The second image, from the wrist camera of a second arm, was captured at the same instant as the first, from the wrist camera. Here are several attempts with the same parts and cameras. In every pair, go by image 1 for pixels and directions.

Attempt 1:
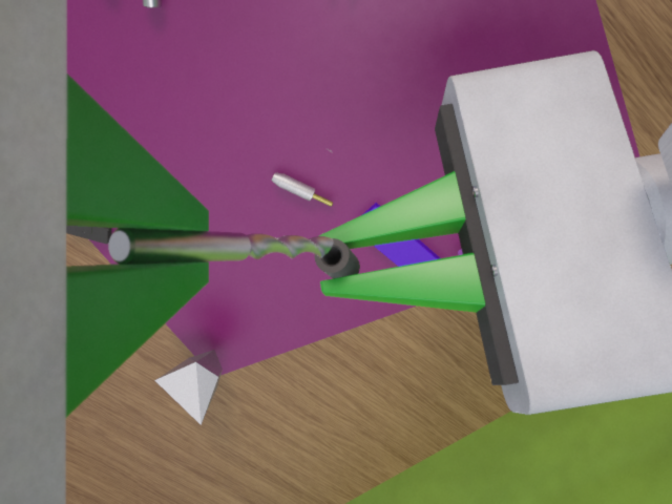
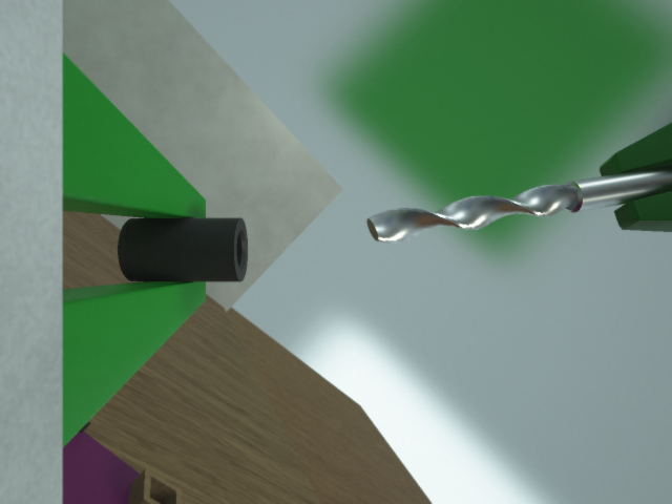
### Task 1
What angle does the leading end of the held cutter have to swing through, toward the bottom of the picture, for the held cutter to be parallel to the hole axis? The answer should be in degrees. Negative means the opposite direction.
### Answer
11.8
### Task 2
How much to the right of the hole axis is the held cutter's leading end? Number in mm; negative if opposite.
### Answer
5.0
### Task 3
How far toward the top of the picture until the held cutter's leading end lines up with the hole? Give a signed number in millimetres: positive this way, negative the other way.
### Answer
3.6
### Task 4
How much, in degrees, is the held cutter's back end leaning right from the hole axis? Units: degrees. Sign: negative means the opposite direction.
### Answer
-14.3
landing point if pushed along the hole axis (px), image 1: [343, 263]
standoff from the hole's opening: 29.8 mm

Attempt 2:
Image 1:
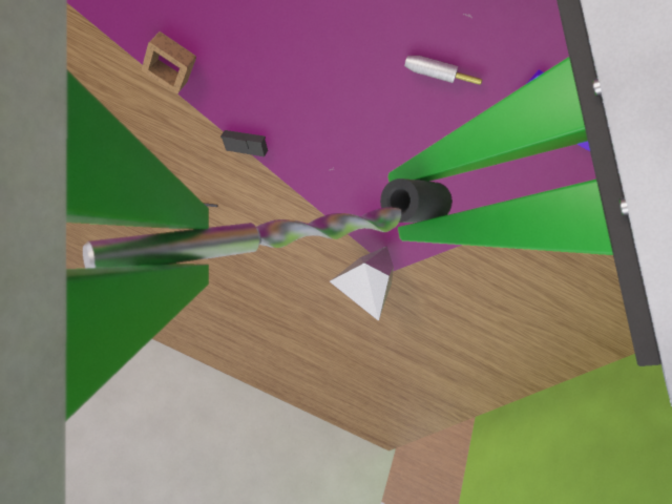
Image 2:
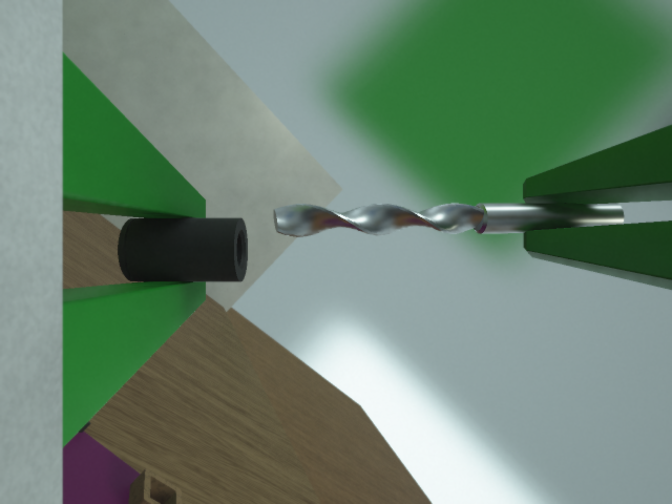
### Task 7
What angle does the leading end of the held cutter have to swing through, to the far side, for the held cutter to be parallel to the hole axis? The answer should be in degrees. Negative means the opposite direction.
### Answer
16.4
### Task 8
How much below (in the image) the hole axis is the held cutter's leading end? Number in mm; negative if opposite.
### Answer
5.8
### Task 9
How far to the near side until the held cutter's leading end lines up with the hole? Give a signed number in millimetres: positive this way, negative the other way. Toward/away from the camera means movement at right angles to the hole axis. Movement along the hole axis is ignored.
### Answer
-3.8
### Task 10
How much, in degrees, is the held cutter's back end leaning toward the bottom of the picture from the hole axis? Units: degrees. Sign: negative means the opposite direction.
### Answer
5.5
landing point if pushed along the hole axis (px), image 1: [408, 218]
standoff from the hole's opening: 8.2 mm
